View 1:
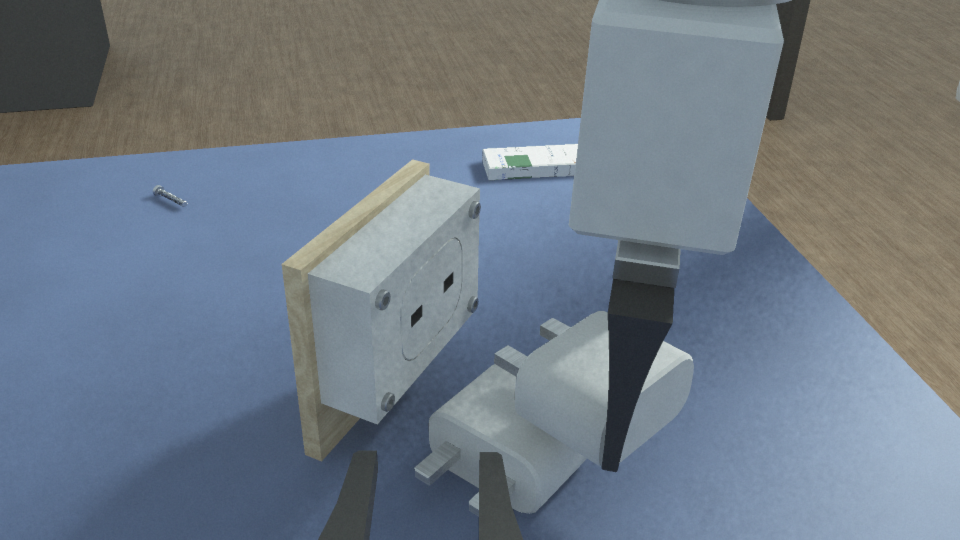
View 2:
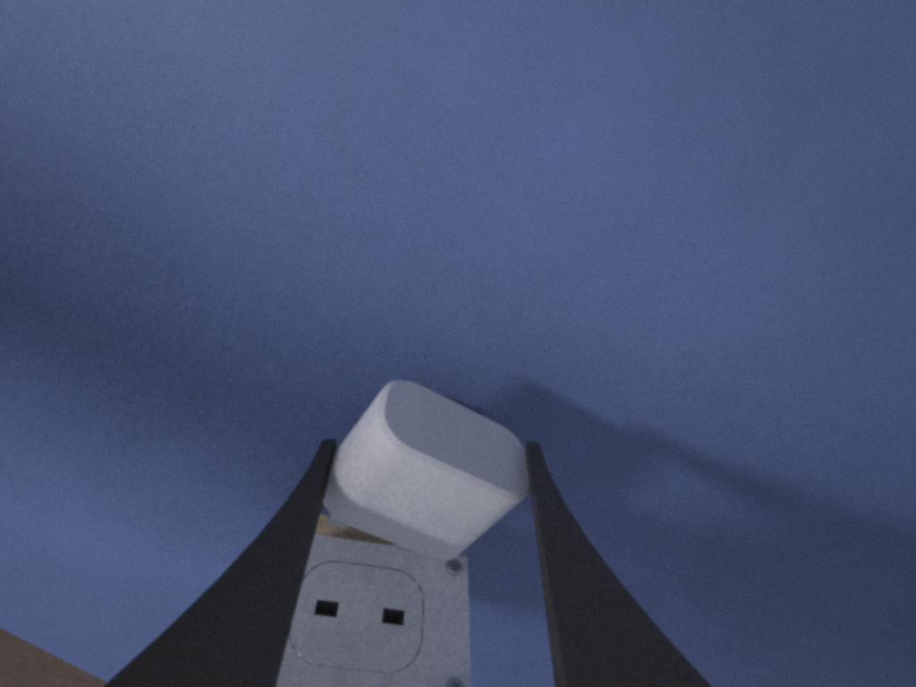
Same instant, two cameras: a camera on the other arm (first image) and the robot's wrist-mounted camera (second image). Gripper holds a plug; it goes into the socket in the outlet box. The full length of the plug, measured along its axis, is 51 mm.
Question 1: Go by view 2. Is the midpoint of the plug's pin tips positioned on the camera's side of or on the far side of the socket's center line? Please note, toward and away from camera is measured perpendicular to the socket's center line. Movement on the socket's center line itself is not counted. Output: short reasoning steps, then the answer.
View 2: leading end at [369, 533], socket at [360, 612]
View 1: leading end at [523, 339], socket at [433, 298]
Let g be the gap along the axis, d the offset away from view 2's camera, and s the offset to the right in view 2
s ≈ -4.2 mm
In view 2 it looks 21.0 mm out along the axis: 0.46 g + 0.89 d + 0.02 s = 21.0
In view 1 it looks 32.1 mm out along the axis: 0.92 g + 0.21 d - 0.34 s = 32.1
Solving: g = 31.7 mm, d = 7.3 mm
=> far side

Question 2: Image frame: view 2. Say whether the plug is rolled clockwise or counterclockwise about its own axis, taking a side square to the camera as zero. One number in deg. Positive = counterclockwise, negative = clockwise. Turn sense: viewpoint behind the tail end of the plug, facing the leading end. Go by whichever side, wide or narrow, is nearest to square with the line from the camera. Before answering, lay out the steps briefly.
Across its leading end, its midline runs from [327, 517] to [409, 548]
Square to the camera, that would run from [337, 499] to [402, 567]
So it's rolled about 29° counterclockwise
=> 29

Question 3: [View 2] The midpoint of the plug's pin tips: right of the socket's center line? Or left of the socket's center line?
left

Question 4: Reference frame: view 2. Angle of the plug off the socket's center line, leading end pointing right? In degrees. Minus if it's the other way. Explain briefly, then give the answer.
Leading end at [369, 533]
50 mm back along its center line: [459, 437]
If it were straight, that would be at [402, 415]
The difference has a component of 61.1 px right
At about 3.93 px/mm, that's 61.1 / 3.93 = 15.5 mm
Its tail end leans asin(15.5 / 50) = 18° that way, so its leading end points left
=> -18
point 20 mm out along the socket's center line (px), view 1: [487, 315]
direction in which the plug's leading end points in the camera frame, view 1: [-0.71, -0.38, 0.59]
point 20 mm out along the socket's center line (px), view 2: [370, 579]
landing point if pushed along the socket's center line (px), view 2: [354, 588]
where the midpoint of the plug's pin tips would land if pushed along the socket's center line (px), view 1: [437, 312]
